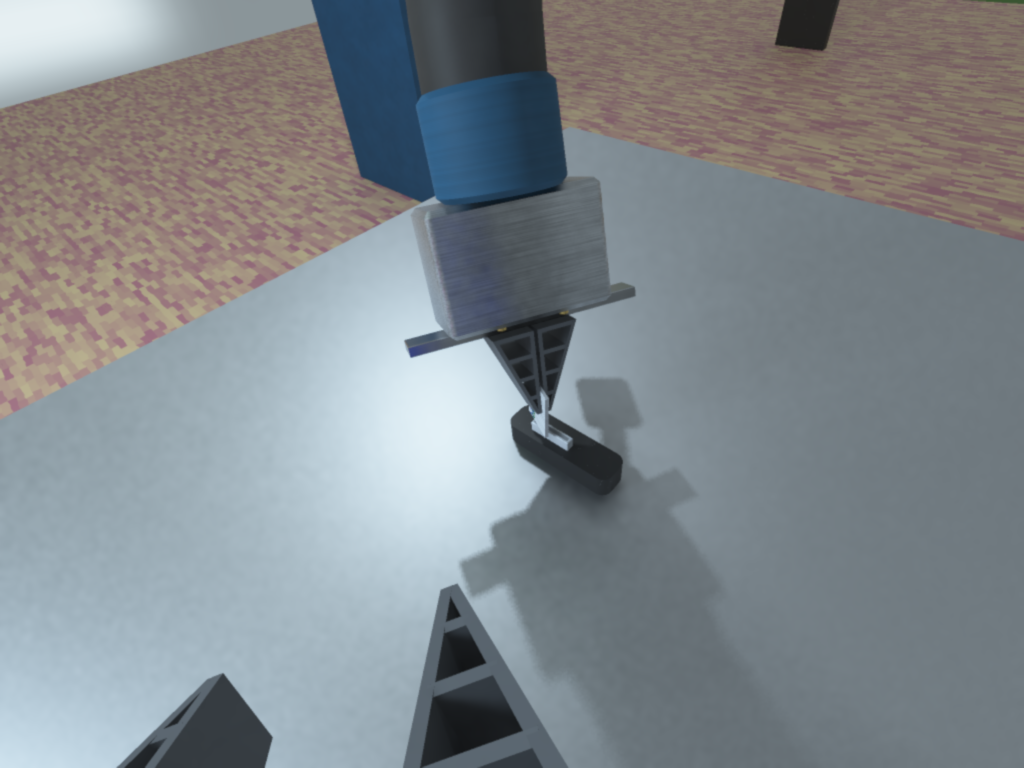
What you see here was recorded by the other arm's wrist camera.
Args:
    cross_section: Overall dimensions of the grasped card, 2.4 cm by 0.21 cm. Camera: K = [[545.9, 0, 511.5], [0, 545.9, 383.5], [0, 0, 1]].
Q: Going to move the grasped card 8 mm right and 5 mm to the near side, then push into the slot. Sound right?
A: Not yet. Swing the grasped card's rear end 2° left, pivoting on its leading end. Twist it 27° counterclockwise, as seen from its rear end. Then make that move, and push it straight in.
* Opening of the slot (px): [551, 429]
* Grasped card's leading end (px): [538, 423]
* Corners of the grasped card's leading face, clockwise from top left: [529, 410], [532, 409], [548, 437], [545, 438]
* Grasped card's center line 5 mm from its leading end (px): [538, 417]
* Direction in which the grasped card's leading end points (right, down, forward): [0.04, 0.72, 0.70]
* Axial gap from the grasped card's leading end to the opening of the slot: 1 mm
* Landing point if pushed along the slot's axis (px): [538, 424]
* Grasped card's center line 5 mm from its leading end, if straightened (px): [538, 417]
